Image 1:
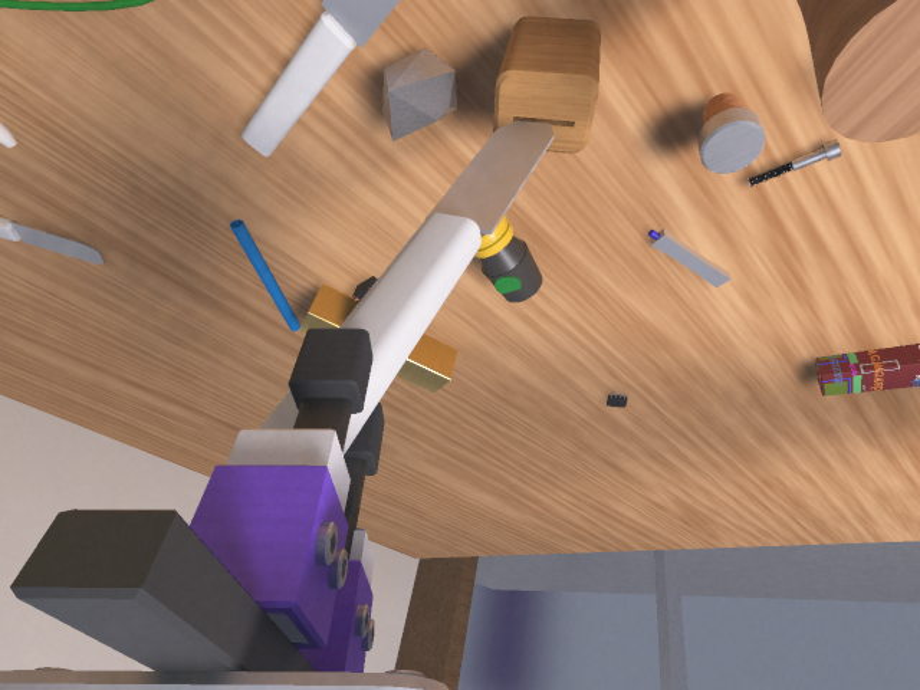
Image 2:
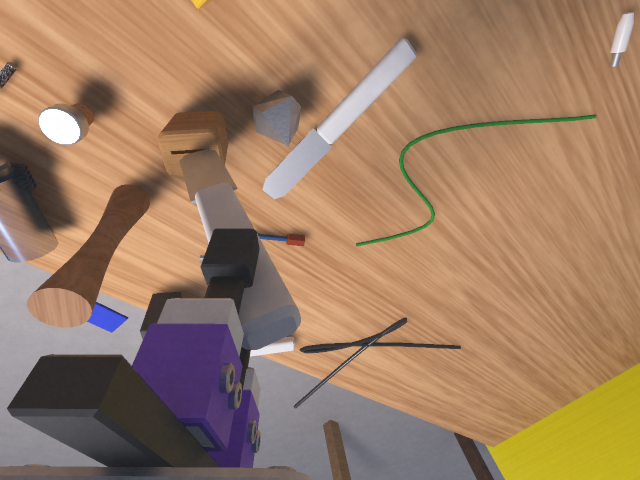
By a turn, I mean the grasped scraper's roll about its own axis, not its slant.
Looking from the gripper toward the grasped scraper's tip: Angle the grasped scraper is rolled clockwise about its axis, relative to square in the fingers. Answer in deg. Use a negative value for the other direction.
-4
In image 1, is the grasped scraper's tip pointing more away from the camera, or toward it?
Away
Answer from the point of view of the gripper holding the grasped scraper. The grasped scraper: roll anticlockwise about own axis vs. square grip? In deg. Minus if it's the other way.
4
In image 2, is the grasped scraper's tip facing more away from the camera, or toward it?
Away
